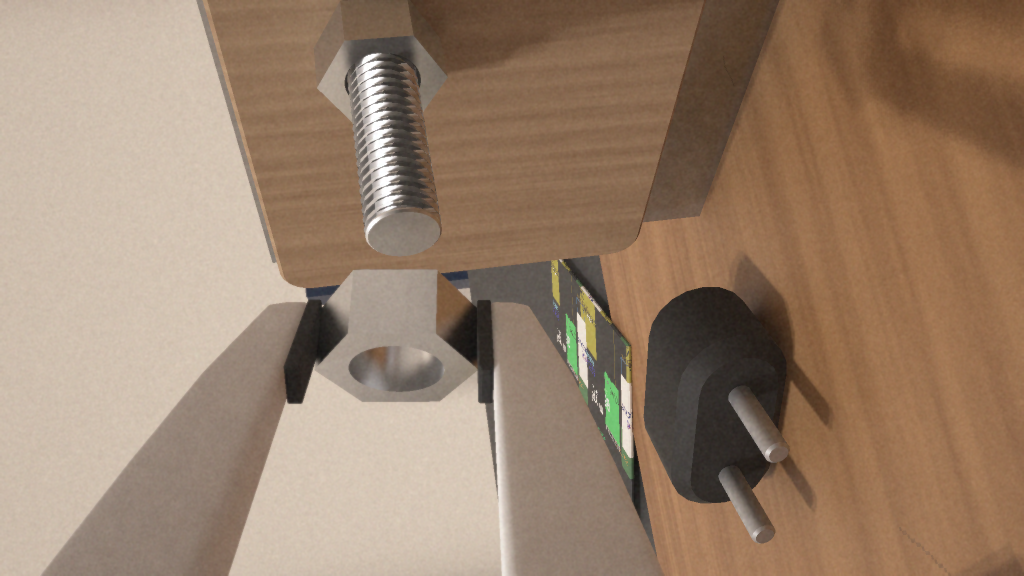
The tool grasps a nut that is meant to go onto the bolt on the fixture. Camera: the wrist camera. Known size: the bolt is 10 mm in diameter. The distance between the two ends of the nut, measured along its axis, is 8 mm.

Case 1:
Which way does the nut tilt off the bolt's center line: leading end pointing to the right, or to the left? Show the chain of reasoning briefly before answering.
Leading end at (400, 306)
10 mm back along its center line: (396, 381)
If it were straight, that would be at (409, 380)
The difference has a component of 13.5 px to the left
At about 8.98 px/mm, that's 13.5 / 8.98 = 1.5 mm
Its rear end leans asin(1.5 / 10) = 9° that way, so its leading end points to the right
Answer: Right
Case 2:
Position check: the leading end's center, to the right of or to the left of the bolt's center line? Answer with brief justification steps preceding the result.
Leading end at (400, 306), bolt at (404, 234)
Gap along the axis ≈ 10.6 mm
Pushed straight on, it lands at (390, 235)
Its miss has a component of 13.4 px to the left
Scale that way ≈ 8.05 px/mm
Offset = 13.4 / 8.05 = 1.7 mm
Answer: Left
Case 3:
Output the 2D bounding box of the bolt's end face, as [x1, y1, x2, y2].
[365, 210, 441, 257]
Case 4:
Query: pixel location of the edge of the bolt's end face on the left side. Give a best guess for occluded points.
(365, 239)
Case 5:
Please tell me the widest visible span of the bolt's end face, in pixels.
77
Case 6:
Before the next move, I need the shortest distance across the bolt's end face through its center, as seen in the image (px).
46
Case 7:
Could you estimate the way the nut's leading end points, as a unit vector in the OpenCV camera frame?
[-0.03, -0.83, 0.56]
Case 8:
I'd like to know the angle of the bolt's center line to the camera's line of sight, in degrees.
53
